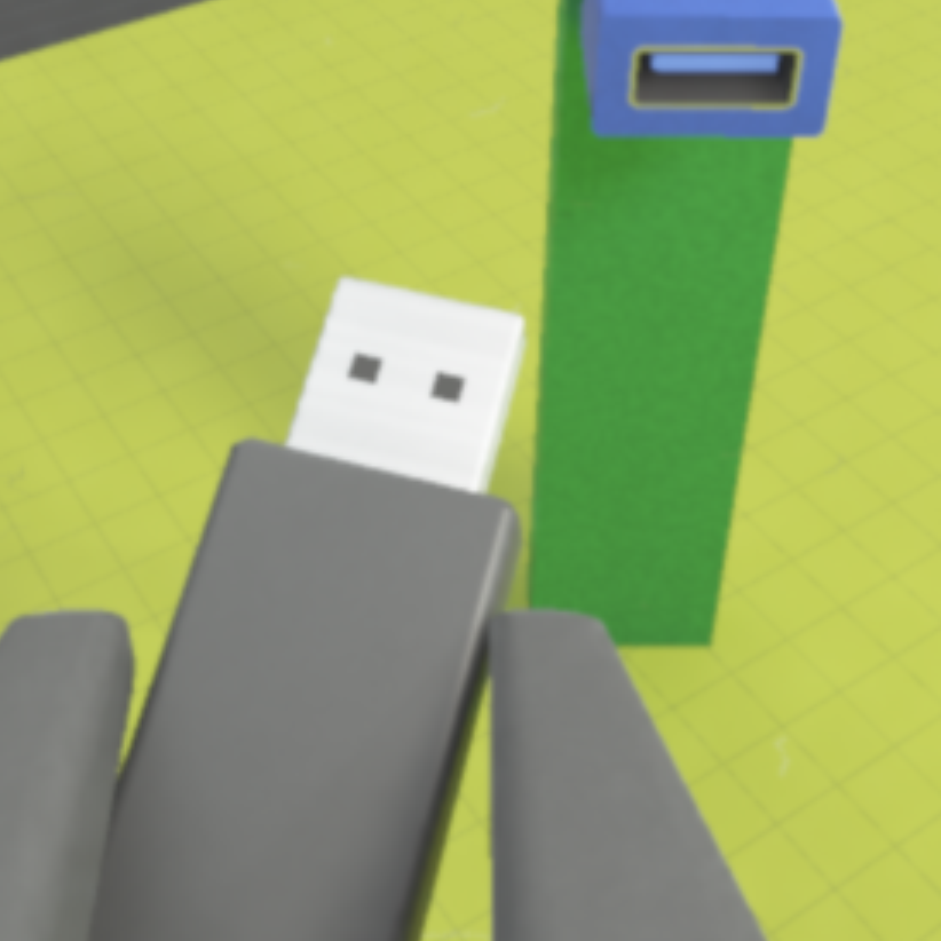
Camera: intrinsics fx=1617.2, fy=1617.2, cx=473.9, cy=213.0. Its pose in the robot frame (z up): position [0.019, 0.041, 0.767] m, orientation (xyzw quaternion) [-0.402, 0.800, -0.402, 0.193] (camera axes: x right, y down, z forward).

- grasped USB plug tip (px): [434, 308]
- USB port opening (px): [715, 77]
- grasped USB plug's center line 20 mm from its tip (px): [343, 614]
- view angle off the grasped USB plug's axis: 69°
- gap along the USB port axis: 27.5 mm
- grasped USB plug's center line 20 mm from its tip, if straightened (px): [430, 549]
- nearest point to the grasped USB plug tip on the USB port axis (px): [770, 308]
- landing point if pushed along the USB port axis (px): [437, 77]

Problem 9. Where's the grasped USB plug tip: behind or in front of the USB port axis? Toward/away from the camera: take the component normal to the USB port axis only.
in front

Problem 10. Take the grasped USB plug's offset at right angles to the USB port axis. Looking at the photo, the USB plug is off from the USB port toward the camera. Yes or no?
Yes

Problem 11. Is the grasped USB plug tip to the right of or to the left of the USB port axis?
left

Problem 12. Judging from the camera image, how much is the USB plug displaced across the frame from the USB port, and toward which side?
21.3 mm toward the left

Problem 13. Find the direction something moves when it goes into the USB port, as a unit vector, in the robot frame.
[0.80, -0.59, 0.00]

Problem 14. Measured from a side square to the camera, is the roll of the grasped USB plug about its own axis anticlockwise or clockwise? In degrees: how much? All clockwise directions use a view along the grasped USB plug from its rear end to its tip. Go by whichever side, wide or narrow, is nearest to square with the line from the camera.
anticlockwise, 11°

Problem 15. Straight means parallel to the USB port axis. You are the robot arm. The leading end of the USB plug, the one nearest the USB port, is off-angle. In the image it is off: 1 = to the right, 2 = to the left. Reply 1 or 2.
1

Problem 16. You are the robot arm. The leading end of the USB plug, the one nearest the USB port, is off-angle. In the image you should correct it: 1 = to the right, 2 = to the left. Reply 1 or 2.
2

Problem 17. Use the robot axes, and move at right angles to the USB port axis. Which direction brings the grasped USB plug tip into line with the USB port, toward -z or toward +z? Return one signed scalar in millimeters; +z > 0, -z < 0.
0.1

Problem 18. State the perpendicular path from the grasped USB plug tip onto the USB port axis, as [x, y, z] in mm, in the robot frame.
[-12.8, -17.3, 0.1]

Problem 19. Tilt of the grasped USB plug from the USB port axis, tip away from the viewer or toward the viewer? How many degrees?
toward, 25°

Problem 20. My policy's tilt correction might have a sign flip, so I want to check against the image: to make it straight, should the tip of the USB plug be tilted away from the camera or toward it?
The tip should be tilted away from the camera.

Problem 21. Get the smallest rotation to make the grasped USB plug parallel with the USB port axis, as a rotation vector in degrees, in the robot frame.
[16, 22, 15]
